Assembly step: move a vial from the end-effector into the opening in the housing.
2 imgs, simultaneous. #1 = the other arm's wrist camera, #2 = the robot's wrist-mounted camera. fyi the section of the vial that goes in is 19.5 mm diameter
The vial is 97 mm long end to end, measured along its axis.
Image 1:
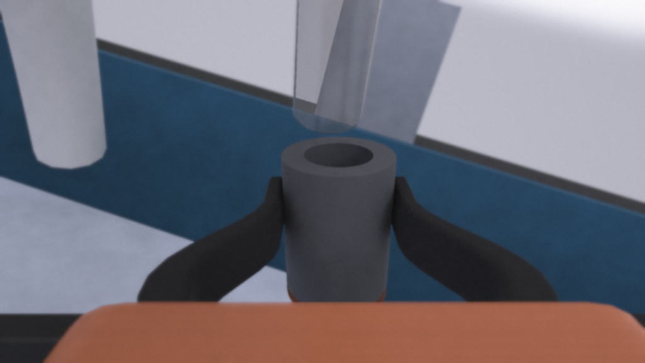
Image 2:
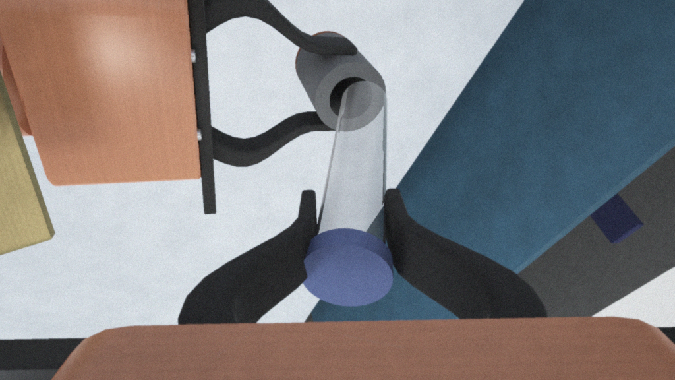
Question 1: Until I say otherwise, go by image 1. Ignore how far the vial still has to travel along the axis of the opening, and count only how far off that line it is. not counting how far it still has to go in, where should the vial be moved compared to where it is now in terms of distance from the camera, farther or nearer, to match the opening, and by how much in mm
nearer, 2 mm

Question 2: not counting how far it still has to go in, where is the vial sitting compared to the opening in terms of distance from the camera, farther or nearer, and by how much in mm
farther, 2 mm

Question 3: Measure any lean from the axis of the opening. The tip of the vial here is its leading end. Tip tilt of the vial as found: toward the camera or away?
As found, the tip is tilted 20.5° away from the camera.

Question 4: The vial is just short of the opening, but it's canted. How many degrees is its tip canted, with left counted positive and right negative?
+4.9°

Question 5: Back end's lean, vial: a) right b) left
a

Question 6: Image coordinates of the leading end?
(327, 114)

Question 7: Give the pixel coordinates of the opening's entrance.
(338, 154)

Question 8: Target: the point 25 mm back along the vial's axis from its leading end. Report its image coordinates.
(335, 30)

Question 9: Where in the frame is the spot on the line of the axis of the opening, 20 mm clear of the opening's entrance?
(339, 85)

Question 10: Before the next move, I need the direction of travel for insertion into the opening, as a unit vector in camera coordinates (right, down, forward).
[0.00, 0.91, 0.41]

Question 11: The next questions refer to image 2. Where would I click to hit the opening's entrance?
(351, 98)

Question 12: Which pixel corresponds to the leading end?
(364, 101)

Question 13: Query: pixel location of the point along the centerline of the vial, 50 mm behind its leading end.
(357, 169)

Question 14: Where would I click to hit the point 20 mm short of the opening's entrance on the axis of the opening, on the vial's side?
(365, 118)

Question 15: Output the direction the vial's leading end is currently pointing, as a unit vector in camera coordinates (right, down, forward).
[0.10, -0.62, 0.78]

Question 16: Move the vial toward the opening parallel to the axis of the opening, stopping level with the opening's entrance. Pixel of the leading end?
(356, 91)

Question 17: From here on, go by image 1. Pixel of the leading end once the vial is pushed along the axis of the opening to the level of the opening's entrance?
(326, 151)

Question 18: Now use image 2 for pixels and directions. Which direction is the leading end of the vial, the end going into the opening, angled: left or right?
right

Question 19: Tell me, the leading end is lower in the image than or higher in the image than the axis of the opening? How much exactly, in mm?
higher, 3 mm

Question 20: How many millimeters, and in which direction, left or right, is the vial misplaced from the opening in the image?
3 mm, right

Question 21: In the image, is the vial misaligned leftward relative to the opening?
No
